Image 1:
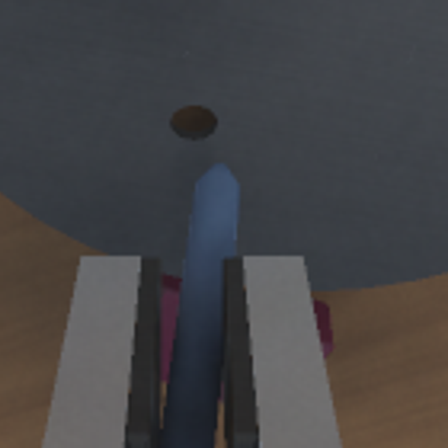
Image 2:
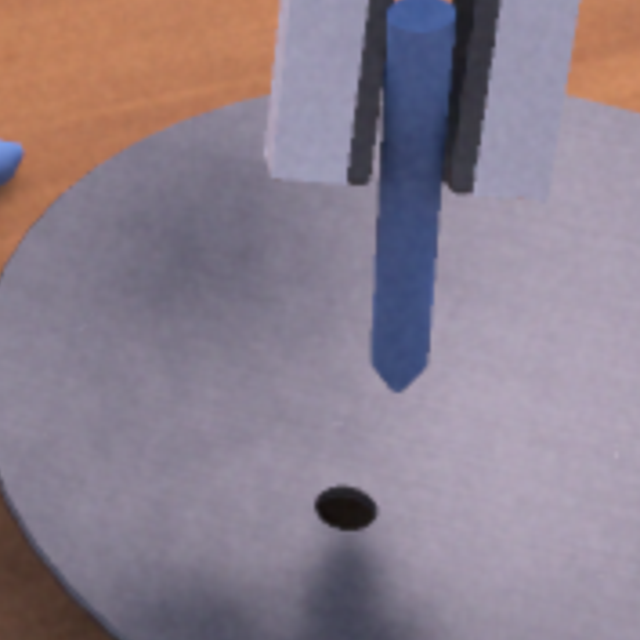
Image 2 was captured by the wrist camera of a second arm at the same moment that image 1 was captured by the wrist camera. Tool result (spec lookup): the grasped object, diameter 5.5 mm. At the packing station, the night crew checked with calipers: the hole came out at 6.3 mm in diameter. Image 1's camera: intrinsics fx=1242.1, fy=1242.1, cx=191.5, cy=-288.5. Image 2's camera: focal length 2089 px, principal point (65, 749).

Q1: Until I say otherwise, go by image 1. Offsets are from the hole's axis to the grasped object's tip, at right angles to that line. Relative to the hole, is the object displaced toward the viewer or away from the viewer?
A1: Toward the viewer

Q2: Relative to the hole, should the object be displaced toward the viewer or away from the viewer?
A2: Away from the viewer

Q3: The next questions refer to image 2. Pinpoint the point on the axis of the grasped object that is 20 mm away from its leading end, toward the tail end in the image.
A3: (408, 211)

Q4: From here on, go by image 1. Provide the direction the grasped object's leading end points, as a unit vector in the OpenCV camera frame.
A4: [0.12, -0.46, 0.88]

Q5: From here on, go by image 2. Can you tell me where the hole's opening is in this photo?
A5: (346, 508)

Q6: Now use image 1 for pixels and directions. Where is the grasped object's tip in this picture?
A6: (220, 168)

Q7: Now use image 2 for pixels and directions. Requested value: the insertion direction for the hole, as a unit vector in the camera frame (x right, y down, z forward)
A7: [-0.04, 0.63, 0.78]

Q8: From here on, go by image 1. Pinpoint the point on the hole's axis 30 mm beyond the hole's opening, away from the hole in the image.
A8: (194, 328)

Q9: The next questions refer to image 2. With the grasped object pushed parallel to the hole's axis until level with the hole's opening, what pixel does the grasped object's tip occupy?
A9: (378, 476)

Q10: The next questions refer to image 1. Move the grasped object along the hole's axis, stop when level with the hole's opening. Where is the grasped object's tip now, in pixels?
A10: (218, 95)

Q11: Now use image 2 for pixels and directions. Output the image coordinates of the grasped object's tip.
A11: (397, 385)

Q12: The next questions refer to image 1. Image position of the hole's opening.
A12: (193, 122)

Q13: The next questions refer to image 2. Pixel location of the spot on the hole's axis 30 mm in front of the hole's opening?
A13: (395, 262)

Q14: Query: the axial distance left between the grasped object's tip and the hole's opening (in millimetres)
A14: 11.9

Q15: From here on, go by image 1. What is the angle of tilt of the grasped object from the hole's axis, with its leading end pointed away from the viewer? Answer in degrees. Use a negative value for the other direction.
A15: 0

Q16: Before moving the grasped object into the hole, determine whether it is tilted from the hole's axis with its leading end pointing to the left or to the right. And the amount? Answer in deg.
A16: 7 degrees right
